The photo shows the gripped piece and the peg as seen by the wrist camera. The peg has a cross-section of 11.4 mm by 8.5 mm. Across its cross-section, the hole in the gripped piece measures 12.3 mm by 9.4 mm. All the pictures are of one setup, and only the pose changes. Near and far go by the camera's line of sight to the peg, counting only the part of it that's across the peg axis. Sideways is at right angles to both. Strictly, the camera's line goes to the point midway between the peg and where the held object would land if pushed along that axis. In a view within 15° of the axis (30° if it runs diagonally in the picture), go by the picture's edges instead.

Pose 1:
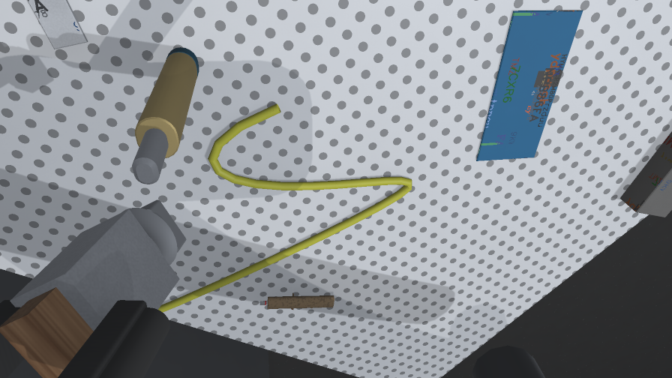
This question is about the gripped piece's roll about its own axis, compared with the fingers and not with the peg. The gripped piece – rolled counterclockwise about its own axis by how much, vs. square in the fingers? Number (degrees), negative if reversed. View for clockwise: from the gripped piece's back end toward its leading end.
27

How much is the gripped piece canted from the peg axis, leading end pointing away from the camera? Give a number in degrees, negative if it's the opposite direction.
9

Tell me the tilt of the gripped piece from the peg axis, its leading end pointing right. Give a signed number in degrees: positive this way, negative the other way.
14

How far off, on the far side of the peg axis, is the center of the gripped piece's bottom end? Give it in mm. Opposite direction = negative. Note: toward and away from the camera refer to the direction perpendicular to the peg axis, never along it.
12.8

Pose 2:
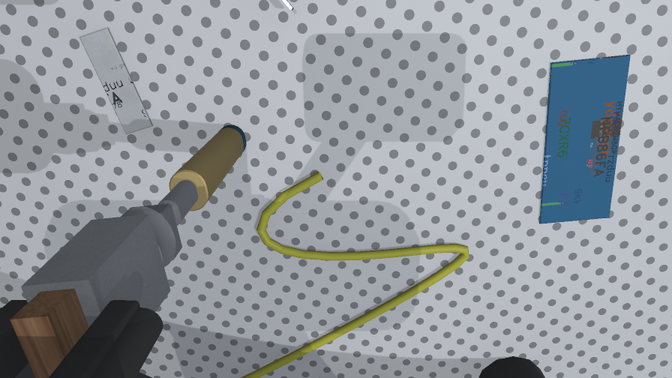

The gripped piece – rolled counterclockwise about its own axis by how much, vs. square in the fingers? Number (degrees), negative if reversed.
6

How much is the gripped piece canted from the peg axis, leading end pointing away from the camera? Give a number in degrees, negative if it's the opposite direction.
0

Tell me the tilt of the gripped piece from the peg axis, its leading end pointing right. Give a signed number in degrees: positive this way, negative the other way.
0

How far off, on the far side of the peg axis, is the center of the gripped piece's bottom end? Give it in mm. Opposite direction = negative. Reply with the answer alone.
0.0

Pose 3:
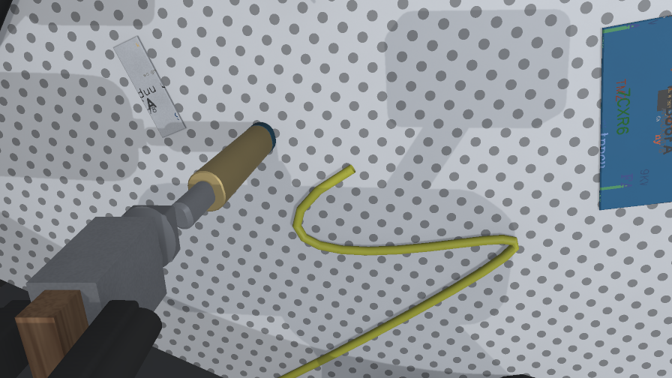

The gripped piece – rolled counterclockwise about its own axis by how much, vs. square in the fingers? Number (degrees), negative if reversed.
0

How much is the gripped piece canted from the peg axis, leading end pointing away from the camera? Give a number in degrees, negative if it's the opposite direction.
6

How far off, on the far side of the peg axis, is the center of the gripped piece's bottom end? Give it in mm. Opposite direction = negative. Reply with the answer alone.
0.8
